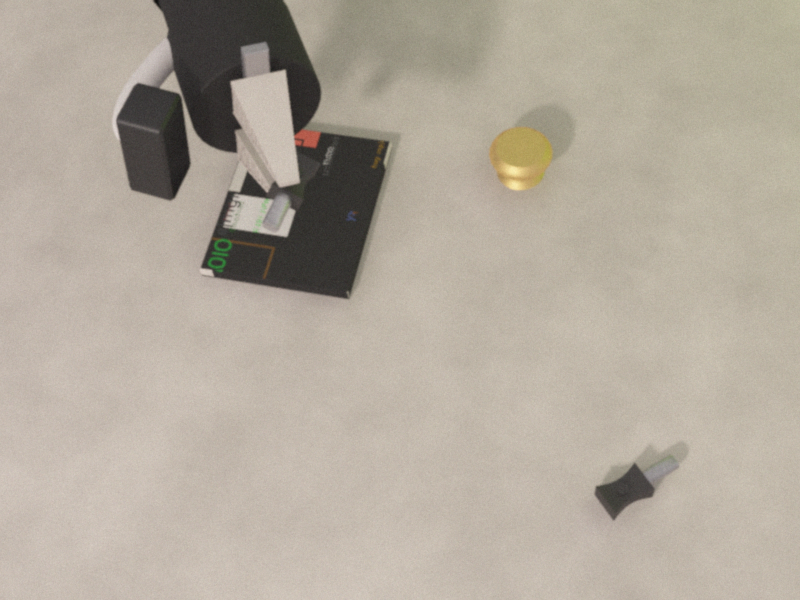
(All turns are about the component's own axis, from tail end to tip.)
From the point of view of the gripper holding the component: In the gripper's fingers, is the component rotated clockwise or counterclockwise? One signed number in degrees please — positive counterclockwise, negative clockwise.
18

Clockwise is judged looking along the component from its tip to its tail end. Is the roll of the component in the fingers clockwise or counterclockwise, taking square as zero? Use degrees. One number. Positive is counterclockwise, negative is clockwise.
-18

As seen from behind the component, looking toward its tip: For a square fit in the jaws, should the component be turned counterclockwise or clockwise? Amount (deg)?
Clockwise, 18 degrees
